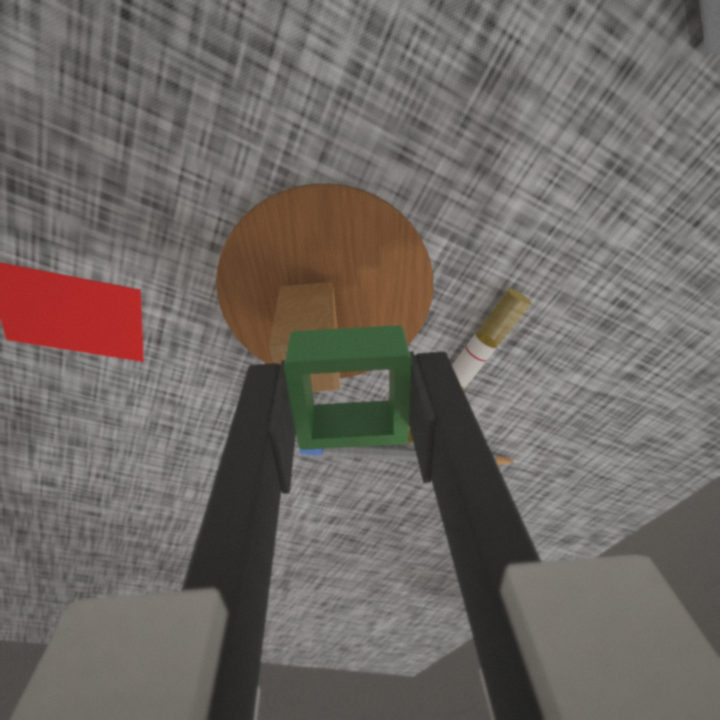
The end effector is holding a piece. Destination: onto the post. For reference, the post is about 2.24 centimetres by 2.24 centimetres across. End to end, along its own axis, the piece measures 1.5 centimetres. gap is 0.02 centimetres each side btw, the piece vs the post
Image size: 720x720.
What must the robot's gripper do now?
Shift the piece 13.9 mm left and 16.7 mm away from the camera. Then slide it straight on.
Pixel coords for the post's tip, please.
(306,372)
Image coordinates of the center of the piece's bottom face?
(349,372)
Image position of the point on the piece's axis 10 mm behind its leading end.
(350,395)
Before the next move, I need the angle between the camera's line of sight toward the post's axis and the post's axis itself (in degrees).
39
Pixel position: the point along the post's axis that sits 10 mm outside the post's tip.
(304,391)
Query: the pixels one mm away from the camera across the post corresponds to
2.2
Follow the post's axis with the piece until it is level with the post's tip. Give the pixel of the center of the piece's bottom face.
(346,333)
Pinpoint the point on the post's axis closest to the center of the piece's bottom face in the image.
(303,414)
